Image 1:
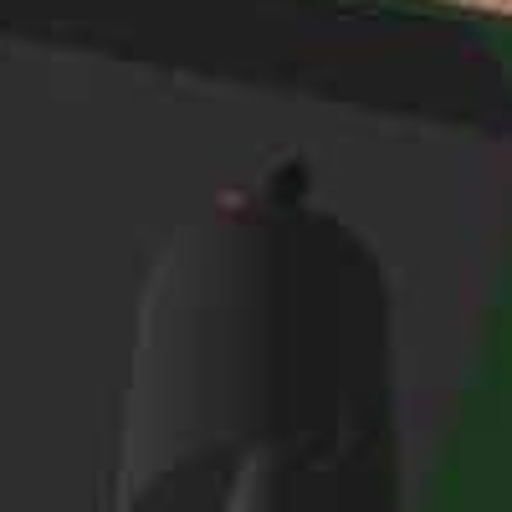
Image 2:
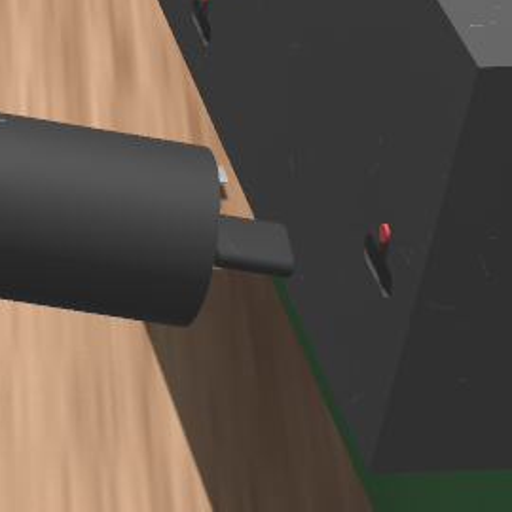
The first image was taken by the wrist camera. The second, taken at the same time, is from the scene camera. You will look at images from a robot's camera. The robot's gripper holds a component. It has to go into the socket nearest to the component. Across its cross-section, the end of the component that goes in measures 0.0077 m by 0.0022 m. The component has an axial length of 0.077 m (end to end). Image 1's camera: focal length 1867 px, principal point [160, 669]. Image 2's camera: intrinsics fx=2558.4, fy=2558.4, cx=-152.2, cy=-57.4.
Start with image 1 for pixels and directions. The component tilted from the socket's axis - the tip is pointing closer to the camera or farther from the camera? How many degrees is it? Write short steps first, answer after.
Tip at [264, 247]
30 mm back along its center line: [258, 487]
If it were straight, that would be at [323, 445]
The difference has a component of 23.6 px farther from the camera
At about 12.74 px/mm, that's 23.6 / 12.74 = 1.9 mm
Its rear end leans asin(1.9 / 30) = 4° that way, so its tip points closer to the camera
=> 4° closer

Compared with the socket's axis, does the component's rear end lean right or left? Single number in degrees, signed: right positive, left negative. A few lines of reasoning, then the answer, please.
Tip at [264, 247]
30 mm back along its center line: [258, 487]
If it were straight, that would be at [323, 445]
The difference has a component of 74.7 px left
At about 15.16 px/mm, that's 74.7 / 15.16 = 4.9 mm
Its rear end leans asin(4.9 / 30) = 9° that way, so its tip points right
=> -9

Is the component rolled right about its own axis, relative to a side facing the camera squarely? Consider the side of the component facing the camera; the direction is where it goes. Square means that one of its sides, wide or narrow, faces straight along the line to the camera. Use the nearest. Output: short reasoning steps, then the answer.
Across its tip, its midline runs from [251, 244] to [278, 251]
Square to the camera, that would run from [250, 247] to [278, 247]
So it's rolled about 15° right
=> yes

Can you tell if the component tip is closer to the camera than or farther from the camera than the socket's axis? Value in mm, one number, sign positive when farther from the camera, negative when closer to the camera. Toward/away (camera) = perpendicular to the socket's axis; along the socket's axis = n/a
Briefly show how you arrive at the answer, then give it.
Image 1: tip at [264, 247], socket at [281, 212]
Image 2: tip at [286, 251], socket at [377, 265]
Let g be the gap along the axis, d the offset away from image 1's camera, and s the offset to the right in image 1
s ≈ -2.2 mm
In image 1 it looks 2.1 mm out along the axis: 0.43 g + 0.9 d + 0.01 s = 2.1
In image 2 it looks 9.3 mm out along the axis: 0.93 g + 0.36 d + 0.05 s = 9.3
Solving: g = 11.3 mm, d = -3.0 mm
=> -3.0

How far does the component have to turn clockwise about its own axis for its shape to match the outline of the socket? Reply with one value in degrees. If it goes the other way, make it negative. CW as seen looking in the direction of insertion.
-1

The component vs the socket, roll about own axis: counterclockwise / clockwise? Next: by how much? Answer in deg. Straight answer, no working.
1° clockwise
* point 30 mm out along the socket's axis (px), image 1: [338, 388]
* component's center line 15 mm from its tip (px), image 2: [148, 229]
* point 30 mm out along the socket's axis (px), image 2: [106, 271]
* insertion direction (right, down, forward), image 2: [0.99, 0.00, 0.17]
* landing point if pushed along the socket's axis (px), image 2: [388, 249]
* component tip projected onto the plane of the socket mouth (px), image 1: [247, 189]

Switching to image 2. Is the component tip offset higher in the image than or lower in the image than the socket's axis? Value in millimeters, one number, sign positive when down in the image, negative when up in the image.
-1.7

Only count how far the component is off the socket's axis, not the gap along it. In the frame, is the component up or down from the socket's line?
It's up from the line in the frame.
